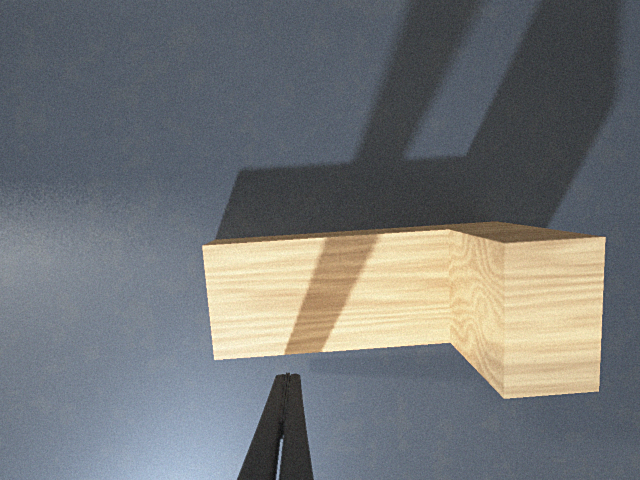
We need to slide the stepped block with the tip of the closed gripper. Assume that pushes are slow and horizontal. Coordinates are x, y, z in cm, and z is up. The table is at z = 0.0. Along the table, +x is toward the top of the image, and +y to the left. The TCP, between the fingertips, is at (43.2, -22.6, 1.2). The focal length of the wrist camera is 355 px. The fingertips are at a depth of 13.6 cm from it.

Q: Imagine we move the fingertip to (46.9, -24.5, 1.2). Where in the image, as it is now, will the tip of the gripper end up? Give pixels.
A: (337, 287)

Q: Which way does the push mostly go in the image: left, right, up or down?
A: up

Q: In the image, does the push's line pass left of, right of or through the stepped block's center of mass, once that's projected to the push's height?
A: Left of it

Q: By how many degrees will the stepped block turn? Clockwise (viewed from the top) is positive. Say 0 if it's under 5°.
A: 25
